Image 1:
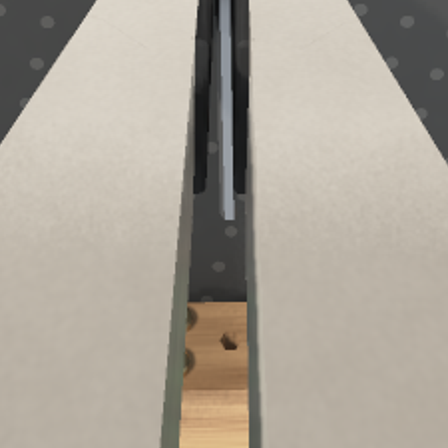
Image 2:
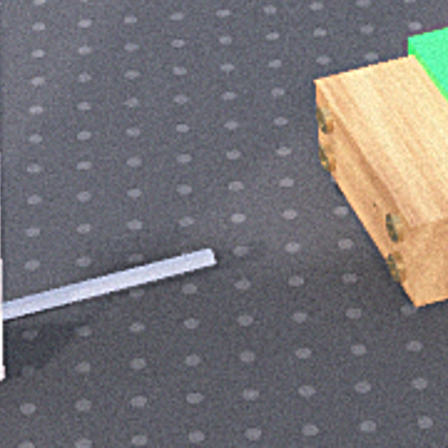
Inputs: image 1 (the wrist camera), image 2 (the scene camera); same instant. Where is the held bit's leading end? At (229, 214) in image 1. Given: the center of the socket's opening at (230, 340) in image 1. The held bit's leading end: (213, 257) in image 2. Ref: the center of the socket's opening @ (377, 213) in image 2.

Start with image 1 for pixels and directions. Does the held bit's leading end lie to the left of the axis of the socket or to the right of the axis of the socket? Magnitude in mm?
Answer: 0.2 mm right

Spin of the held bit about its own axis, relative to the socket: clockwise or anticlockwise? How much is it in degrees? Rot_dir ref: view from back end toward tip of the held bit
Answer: Unclear from this view: somewhere between 16° clockwise and 12° anticlockwise. I'd look again from closer, or from another side.

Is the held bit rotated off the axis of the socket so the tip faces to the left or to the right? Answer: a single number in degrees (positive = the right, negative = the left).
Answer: 0
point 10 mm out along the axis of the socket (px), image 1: (229, 296)
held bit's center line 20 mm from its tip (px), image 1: (227, 115)
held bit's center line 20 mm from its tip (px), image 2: (92, 289)
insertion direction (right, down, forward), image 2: [0.96, -0.22, 0.17]
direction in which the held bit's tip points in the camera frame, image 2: [0.96, -0.22, 0.17]
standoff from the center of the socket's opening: 27.5 mm
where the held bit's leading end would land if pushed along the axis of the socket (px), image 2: (377, 214)
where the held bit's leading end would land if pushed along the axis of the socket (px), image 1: (231, 338)

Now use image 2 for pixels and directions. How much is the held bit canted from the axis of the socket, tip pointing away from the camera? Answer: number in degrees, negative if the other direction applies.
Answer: 0
